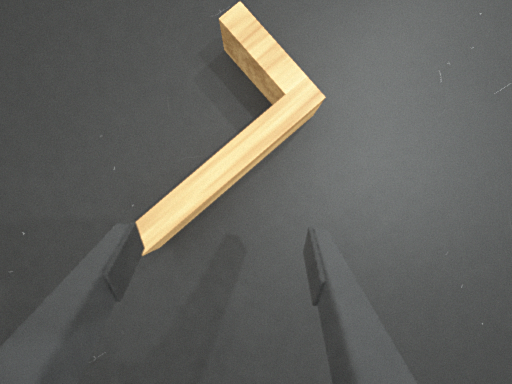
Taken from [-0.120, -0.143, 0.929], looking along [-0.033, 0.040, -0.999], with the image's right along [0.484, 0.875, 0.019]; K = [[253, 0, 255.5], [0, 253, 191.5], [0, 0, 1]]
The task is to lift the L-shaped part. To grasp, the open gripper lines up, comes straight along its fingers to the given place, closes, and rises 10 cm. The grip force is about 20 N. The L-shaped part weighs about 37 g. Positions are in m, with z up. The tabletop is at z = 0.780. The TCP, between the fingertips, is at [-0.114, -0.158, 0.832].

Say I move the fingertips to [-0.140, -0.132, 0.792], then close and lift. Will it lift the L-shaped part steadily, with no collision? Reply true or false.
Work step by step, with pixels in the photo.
Open fingertips: [194, 161] and [308, 165]
Their height above the table: 0.012 m
Way in: a finger hits the L-shaped part at [185, 197].
Answer: false
